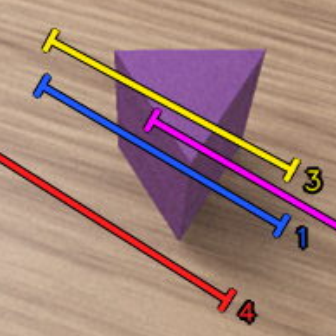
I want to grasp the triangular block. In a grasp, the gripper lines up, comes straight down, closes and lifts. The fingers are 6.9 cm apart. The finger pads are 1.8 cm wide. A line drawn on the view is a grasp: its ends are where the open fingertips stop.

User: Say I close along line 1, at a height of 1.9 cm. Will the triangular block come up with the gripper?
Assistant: Yes
